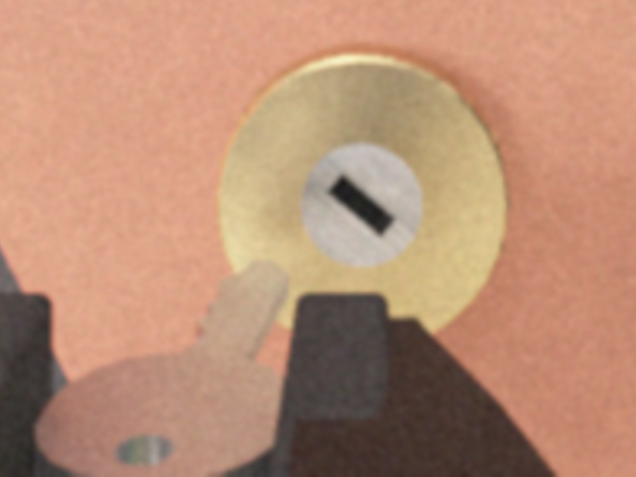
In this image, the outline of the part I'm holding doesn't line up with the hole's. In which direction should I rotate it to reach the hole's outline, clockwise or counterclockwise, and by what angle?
Clockwise, 39°.
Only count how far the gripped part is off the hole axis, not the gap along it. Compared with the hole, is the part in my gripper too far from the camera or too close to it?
It's too far from the camera.
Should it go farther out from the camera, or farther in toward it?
Farther in toward the camera, 6.0 mm.
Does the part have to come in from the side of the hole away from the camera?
Yes
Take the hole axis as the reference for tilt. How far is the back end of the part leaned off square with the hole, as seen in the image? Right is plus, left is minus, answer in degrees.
-6°
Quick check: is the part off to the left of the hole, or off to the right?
It's off to the left.
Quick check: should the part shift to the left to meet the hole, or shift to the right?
It should shift to the right.
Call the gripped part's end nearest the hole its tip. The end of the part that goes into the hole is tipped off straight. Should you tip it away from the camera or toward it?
toward
